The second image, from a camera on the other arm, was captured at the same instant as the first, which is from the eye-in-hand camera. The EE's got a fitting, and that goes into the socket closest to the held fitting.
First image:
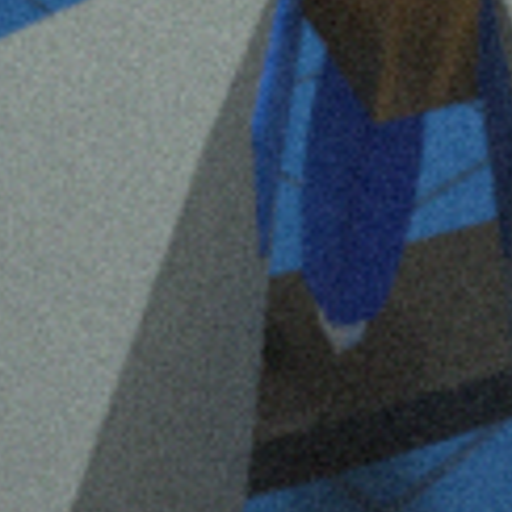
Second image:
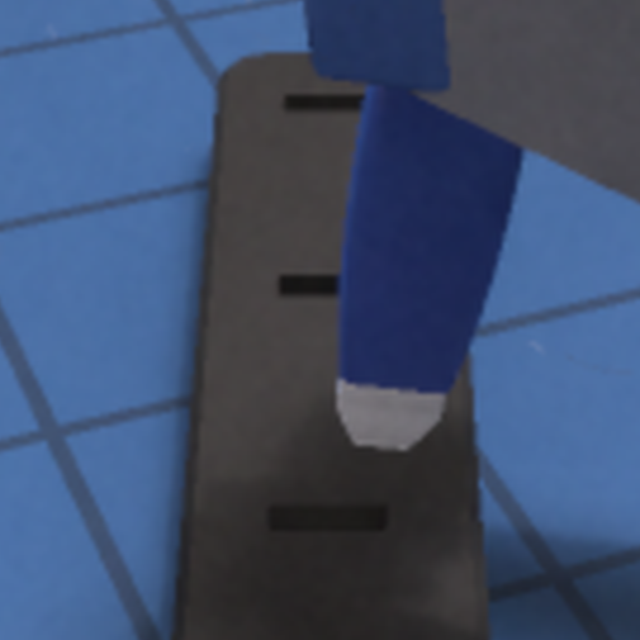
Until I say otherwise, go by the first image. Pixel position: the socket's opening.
[272, 342]

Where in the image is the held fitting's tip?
[332, 334]

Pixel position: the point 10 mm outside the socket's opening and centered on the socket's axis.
[272, 276]

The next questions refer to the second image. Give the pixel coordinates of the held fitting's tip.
[380, 443]

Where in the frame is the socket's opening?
[327, 517]

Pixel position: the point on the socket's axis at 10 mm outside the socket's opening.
[325, 417]

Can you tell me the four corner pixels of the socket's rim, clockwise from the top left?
[267, 504], [386, 504], [387, 530], [266, 530]

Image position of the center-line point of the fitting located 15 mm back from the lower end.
[411, 285]

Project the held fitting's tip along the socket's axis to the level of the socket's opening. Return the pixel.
[379, 475]

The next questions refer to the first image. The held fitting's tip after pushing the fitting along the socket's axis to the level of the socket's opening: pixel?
[331, 356]

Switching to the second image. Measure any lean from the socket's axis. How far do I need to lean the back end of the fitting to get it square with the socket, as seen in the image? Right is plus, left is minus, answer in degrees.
-8.5°

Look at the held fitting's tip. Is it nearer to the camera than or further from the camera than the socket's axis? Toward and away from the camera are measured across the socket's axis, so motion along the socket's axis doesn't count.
Further

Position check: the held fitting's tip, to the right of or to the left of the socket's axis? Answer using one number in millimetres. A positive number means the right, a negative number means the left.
4.3

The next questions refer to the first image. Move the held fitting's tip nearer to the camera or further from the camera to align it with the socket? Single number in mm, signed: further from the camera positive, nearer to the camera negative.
1.9

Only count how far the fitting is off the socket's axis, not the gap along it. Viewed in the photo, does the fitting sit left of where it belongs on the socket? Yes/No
No

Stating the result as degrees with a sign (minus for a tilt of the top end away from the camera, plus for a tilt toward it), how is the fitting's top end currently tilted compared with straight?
+7.7°

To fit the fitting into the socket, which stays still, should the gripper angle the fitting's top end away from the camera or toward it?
Angle the top end 7.7 degrees away from the camera.
